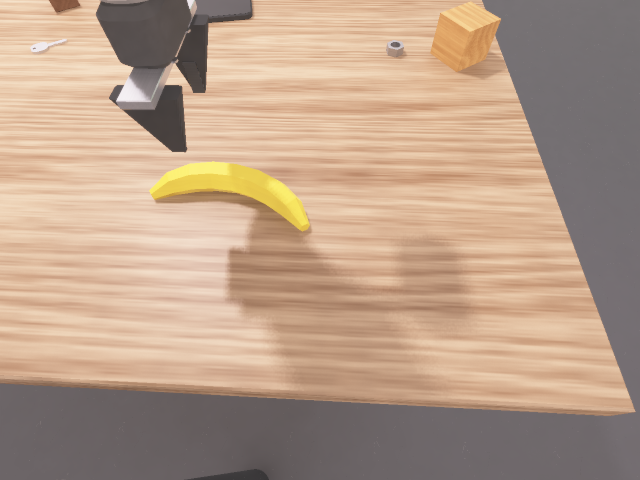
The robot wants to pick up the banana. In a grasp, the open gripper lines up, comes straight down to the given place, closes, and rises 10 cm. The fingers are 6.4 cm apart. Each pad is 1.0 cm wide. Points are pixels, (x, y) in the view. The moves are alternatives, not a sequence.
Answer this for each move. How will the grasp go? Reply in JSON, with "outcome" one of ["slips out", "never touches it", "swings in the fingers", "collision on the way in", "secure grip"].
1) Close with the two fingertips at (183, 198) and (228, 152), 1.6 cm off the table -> {"outcome": "slips out"}
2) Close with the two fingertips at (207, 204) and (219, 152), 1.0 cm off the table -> {"outcome": "secure grip"}
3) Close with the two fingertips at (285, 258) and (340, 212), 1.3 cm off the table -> {"outcome": "never touches it"}
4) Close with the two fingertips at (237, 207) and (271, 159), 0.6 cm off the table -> {"outcome": "secure grip"}
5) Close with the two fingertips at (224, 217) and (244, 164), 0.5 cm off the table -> {"outcome": "secure grip"}
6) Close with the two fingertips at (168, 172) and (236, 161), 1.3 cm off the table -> {"outcome": "collision on the way in"}
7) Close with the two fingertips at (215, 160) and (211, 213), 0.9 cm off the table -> {"outcome": "secure grip"}
